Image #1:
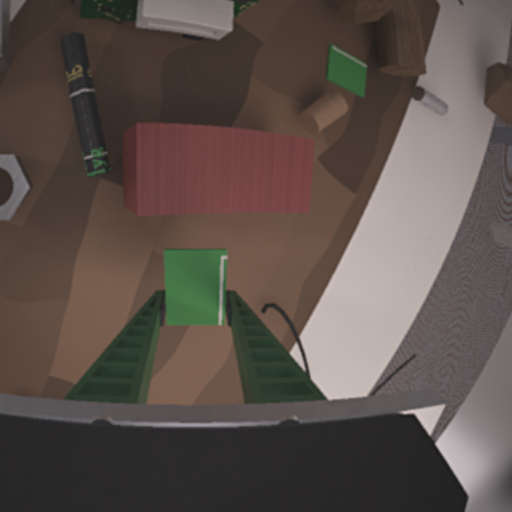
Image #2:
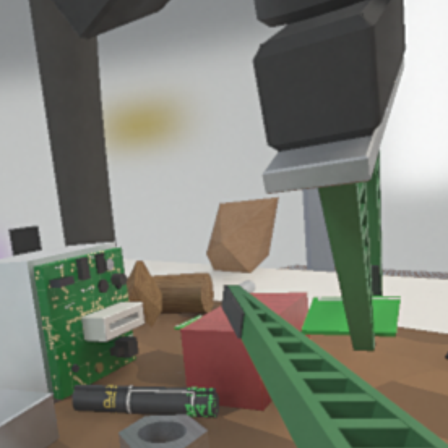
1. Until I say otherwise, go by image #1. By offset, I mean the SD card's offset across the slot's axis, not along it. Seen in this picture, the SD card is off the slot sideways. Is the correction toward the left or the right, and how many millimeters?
Toward the left, 8.9 mm
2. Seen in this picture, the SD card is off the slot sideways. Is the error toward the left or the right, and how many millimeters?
Toward the right, 8.9 mm
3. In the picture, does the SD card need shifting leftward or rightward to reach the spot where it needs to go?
It needs shifting leftward.
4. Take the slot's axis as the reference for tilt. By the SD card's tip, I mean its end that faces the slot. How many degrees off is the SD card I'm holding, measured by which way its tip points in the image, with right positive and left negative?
-3°
